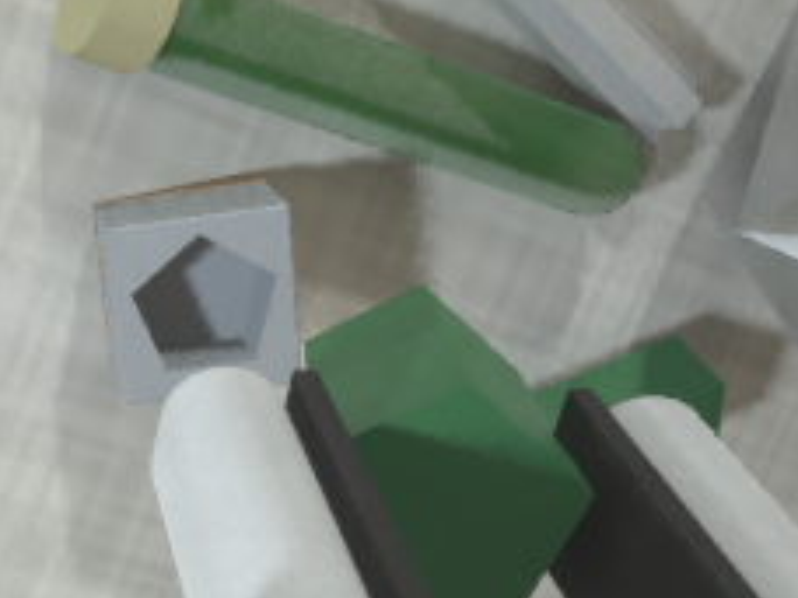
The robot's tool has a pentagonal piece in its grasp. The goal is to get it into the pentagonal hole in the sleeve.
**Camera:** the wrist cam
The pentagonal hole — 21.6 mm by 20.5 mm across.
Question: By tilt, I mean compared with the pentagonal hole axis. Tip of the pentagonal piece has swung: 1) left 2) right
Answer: 2
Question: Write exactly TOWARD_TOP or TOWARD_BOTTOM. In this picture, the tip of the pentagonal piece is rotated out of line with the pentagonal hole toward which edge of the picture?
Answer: TOWARD_BOTTOM
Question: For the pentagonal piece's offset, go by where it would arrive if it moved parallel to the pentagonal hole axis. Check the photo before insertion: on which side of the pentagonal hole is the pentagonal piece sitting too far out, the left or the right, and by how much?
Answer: The right, 5.9 mm
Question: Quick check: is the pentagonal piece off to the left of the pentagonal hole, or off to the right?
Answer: It's off to the right.
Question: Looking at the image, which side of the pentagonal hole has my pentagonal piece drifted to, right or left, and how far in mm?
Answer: Right, 5.9 mm
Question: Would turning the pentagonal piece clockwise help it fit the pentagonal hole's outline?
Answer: No.
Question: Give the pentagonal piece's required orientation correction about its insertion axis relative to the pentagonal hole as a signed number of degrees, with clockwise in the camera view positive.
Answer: -13°
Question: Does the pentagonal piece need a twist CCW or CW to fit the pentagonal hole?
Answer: It needs a 13° twist CCW.
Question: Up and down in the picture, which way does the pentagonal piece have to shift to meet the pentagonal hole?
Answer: Down
